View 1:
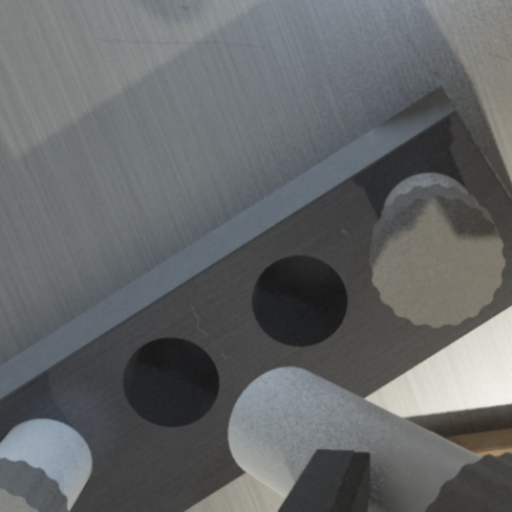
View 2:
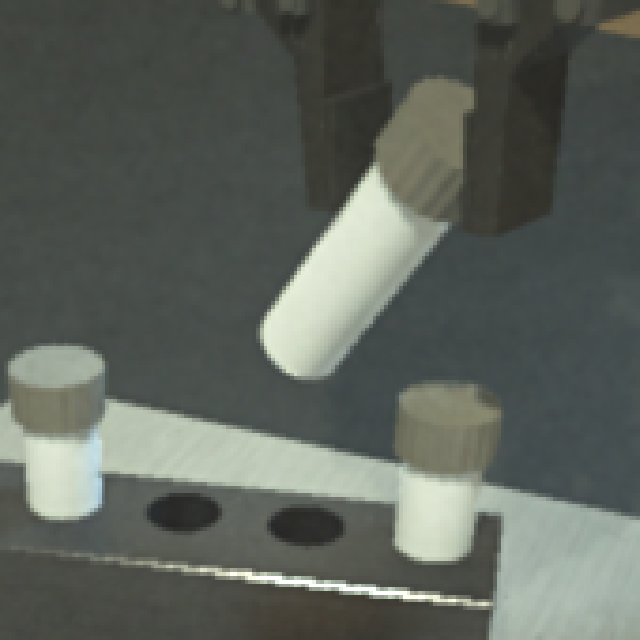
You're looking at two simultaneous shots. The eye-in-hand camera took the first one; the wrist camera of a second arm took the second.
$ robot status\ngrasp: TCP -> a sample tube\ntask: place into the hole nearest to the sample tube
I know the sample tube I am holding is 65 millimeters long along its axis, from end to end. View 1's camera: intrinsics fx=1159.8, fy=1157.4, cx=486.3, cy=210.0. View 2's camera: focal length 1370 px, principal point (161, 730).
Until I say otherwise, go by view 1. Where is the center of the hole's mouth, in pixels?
(299, 301)

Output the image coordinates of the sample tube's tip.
(277, 421)

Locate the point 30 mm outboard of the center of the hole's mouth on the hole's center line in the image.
(288, 347)

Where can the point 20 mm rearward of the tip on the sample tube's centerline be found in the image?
(344, 459)

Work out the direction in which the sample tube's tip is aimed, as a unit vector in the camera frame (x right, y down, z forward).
[-0.63, -0.15, 0.76]

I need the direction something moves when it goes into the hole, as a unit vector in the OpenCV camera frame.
[-0.09, -0.19, 0.98]

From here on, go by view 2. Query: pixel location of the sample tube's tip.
(297, 346)

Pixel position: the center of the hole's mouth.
(306, 525)

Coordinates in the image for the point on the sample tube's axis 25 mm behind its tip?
(353, 272)

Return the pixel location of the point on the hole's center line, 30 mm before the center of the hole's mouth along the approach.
(312, 415)

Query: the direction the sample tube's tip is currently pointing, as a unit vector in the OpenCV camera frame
[-0.38, 0.38, 0.84]

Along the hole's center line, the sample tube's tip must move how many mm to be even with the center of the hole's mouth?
49.0 mm

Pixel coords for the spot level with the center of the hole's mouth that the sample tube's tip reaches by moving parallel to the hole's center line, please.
(287, 535)

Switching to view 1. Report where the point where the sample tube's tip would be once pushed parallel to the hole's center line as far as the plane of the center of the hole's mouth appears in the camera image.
(298, 331)

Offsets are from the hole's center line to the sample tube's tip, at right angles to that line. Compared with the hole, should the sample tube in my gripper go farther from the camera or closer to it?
It should go closer to the camera.

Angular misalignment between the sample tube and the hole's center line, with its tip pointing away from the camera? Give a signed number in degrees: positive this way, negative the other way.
10

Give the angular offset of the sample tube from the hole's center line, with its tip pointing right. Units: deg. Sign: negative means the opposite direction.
-33

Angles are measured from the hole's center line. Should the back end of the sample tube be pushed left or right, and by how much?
Left, 33°
